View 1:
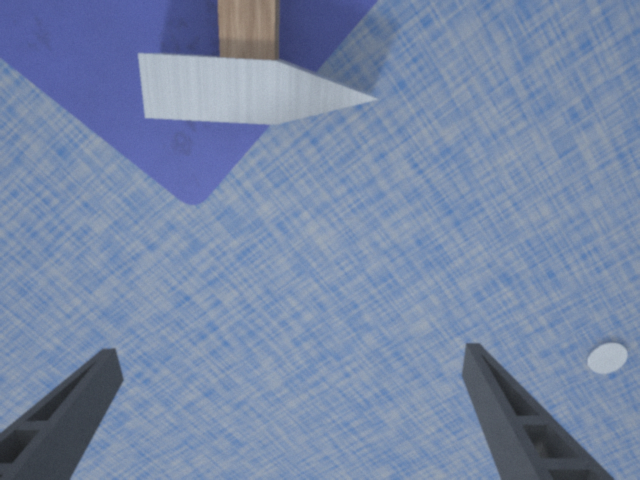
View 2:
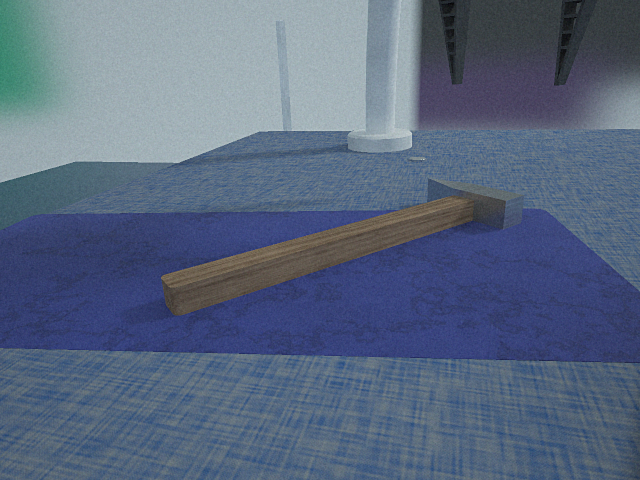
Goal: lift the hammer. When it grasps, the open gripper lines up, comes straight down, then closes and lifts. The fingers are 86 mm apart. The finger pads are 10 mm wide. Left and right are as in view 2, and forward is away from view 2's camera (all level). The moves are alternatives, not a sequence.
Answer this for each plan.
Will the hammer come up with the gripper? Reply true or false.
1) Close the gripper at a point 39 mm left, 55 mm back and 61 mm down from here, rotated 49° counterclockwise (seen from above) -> false
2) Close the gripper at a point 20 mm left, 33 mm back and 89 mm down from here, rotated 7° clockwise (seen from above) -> false
